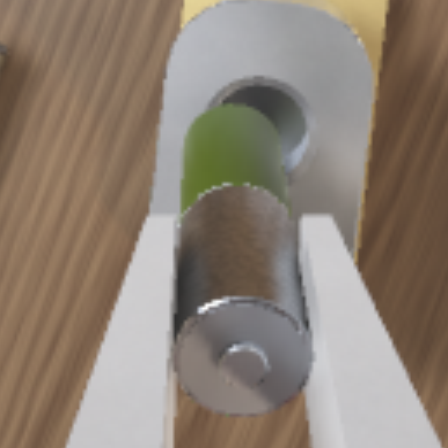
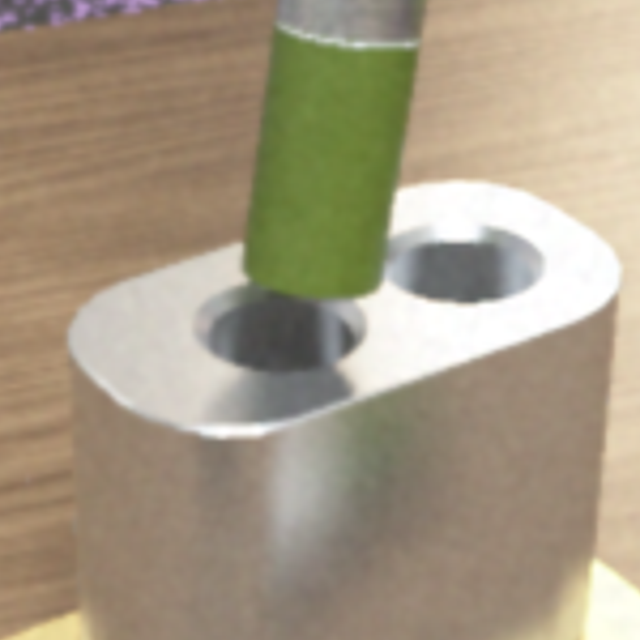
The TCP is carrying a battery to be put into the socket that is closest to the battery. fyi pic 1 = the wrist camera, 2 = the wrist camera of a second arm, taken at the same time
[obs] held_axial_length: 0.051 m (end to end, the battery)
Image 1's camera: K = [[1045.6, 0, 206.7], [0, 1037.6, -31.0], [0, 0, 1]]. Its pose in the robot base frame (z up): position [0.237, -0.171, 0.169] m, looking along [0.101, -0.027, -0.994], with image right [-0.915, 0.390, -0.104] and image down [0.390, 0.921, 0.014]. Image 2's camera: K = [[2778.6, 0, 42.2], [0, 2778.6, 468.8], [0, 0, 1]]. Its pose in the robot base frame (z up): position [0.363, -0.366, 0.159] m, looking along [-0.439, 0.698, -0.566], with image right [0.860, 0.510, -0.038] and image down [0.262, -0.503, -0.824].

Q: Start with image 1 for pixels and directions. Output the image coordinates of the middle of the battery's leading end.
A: [231, 148]

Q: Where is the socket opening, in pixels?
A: [258, 135]

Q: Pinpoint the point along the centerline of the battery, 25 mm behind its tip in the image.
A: [236, 234]

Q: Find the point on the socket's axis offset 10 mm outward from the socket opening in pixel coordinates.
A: [254, 147]

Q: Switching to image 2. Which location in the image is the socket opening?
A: [280, 324]

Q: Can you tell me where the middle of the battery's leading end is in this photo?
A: [310, 280]

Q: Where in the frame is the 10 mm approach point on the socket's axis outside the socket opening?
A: [281, 239]

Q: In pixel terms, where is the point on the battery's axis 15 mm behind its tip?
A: [332, 134]

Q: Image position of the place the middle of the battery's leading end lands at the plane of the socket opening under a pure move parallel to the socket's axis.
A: [309, 336]

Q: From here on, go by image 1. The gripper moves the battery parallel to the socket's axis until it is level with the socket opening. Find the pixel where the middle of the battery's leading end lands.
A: [235, 140]

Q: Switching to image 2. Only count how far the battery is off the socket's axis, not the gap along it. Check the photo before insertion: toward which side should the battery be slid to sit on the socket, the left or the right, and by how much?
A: The left, 3.0 mm

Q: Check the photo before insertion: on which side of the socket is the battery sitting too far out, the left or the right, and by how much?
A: The right, 3.0 mm

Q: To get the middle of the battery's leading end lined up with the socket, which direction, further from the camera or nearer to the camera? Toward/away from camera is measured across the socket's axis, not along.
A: Further

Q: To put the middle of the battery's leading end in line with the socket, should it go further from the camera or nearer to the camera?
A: Further

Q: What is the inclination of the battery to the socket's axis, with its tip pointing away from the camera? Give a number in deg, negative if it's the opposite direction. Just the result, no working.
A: -14

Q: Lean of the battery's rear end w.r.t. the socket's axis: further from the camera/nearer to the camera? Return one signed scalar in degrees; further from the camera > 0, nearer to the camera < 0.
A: 14

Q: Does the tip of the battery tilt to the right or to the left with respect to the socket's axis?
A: Left

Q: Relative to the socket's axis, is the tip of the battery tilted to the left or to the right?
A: Left
